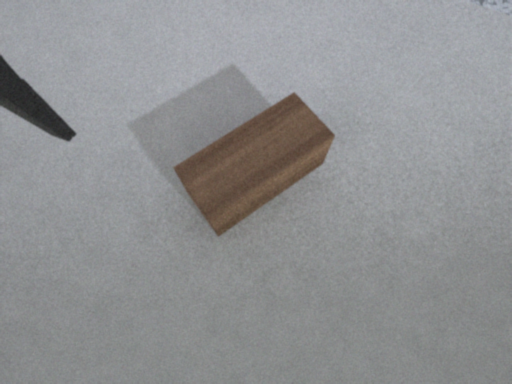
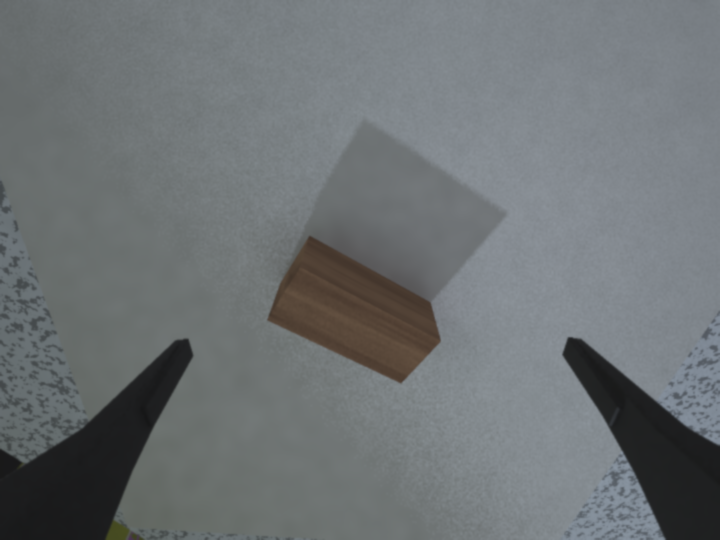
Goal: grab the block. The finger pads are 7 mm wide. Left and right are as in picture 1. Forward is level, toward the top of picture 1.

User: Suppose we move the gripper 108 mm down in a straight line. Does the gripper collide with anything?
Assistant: Yes
